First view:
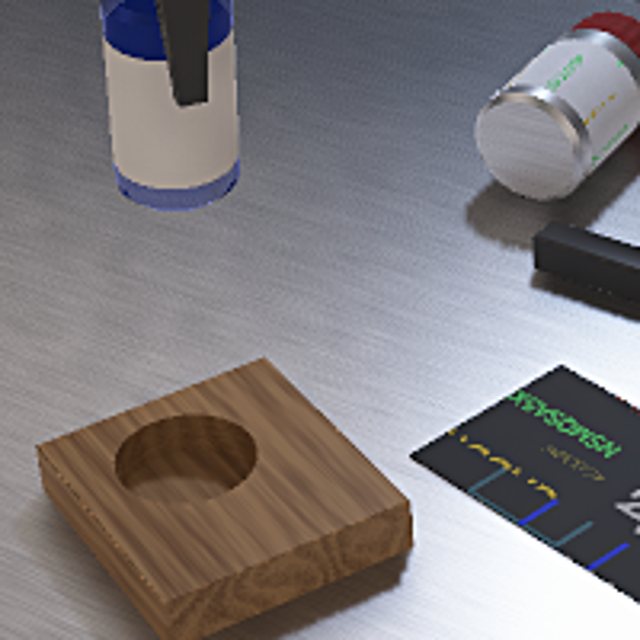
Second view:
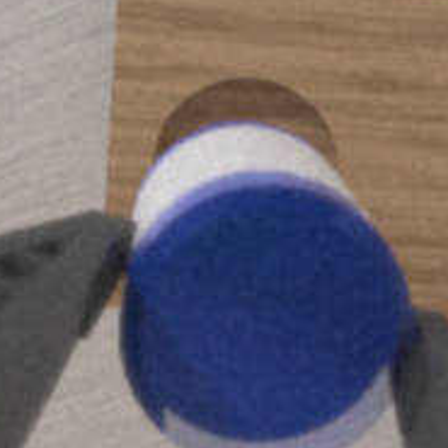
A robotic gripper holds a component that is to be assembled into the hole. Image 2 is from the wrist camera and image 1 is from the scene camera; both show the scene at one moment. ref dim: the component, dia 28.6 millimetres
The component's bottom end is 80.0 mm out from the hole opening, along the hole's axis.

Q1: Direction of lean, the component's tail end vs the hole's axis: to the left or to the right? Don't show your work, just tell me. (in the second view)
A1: Right
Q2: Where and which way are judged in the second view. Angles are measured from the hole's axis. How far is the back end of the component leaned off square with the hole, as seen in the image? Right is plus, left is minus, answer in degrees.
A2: 5°
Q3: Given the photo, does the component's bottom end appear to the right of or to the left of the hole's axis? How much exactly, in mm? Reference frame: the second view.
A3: Right, 2.8 mm
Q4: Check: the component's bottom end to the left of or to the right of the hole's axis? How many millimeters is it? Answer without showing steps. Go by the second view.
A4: Right, 2.8 mm
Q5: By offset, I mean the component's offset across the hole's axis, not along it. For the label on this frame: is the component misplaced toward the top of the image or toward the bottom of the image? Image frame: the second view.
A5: Top
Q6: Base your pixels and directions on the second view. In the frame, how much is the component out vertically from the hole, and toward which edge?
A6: 5.6 mm, toward the top edge
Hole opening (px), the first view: (185, 458)
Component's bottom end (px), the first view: (177, 179)
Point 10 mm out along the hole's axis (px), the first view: (181, 426)
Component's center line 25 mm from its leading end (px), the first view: (171, 89)
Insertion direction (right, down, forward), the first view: [0.12, 0.82, 0.55]
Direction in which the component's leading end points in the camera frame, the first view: [0.07, 0.78, 0.62]
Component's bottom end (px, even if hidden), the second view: (240, 225)
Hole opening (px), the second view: (245, 170)
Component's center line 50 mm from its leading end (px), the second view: (267, 330)
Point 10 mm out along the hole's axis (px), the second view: (243, 179)
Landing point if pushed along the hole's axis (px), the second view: (260, 141)
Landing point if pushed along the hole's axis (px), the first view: (210, 454)
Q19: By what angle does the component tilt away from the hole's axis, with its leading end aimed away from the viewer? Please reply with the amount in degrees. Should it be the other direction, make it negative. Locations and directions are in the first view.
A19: 5
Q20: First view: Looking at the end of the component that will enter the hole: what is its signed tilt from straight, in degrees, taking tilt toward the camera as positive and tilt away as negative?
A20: -5°
